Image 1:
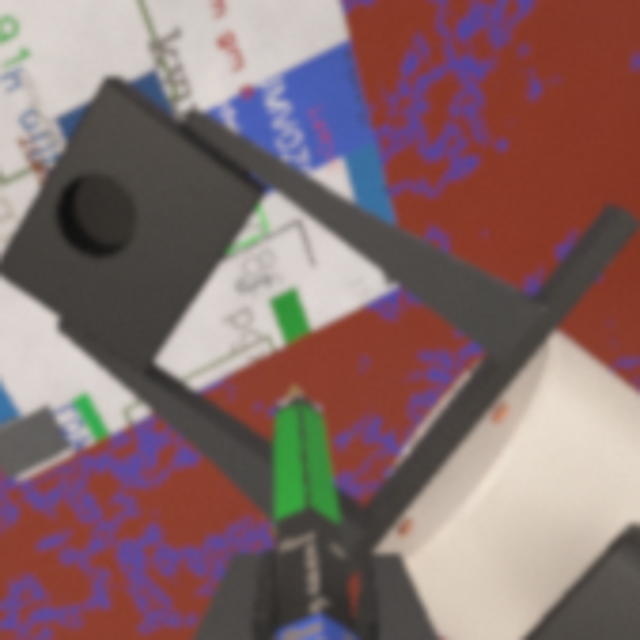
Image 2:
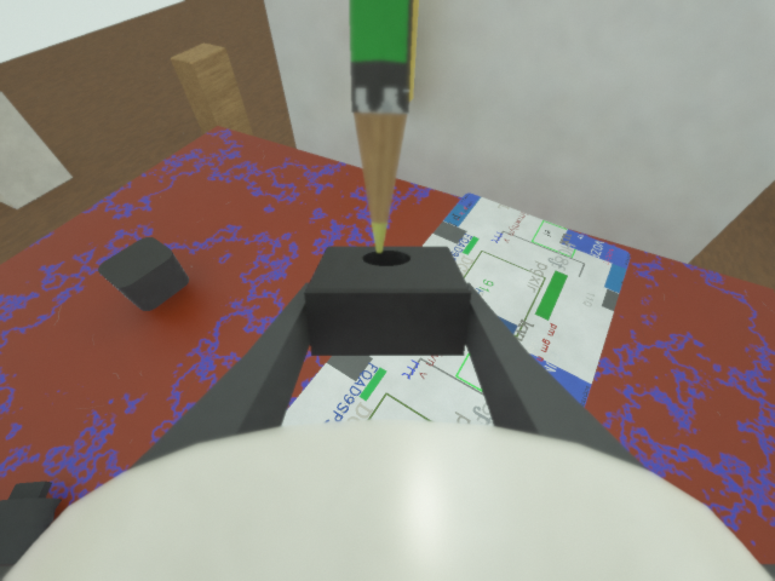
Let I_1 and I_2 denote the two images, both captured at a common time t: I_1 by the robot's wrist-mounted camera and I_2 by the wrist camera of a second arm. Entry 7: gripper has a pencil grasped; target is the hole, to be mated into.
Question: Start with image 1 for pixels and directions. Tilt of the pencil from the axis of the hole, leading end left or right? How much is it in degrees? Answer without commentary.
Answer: Left, 1°

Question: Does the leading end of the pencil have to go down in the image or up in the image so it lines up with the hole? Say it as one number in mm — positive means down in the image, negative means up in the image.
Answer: -31.5

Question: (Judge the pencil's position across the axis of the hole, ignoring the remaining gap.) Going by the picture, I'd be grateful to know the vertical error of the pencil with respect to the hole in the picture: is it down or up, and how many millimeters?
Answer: Down, 31.5 mm

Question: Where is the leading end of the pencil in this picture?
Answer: x=295, y=389

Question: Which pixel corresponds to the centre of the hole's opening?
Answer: x=96, y=216

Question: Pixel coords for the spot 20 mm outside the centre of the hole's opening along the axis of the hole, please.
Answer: x=78, y=227

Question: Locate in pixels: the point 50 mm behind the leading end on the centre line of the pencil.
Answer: x=301, y=464

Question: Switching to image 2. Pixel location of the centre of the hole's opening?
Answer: x=386, y=257

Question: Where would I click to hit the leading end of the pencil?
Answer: x=379, y=251

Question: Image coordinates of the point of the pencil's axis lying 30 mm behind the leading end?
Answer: x=381, y=59

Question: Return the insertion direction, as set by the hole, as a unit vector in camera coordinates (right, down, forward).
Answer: [0.00, 0.90, 0.44]

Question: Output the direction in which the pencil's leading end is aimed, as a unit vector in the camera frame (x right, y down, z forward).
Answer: [-0.02, 0.89, 0.45]

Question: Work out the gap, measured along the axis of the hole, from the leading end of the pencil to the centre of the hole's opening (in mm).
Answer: 20.2 mm

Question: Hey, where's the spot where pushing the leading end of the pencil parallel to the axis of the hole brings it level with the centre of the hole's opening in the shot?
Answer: x=380, y=342

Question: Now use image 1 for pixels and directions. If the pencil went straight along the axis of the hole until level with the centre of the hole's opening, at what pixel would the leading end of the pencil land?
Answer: x=295, y=366

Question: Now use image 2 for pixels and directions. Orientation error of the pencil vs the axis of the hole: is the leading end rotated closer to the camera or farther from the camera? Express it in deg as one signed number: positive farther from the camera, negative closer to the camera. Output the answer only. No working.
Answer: 1

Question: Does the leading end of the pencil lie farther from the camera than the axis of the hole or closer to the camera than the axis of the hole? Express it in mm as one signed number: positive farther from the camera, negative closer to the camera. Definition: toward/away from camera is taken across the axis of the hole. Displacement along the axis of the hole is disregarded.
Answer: -52.8
